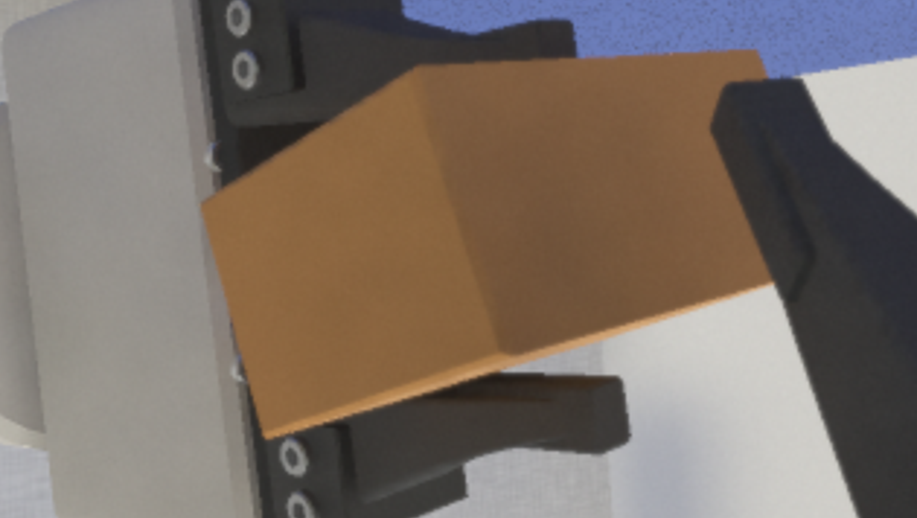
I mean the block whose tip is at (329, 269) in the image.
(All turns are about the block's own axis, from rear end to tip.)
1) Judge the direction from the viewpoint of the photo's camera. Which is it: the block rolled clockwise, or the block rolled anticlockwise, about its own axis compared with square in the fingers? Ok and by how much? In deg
Anticlockwise, 15 degrees
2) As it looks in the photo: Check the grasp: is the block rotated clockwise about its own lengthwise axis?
No
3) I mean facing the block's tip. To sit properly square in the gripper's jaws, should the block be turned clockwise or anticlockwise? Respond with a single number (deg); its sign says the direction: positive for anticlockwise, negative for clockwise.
-15
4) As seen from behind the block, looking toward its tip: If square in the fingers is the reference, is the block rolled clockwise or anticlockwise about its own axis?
Clockwise
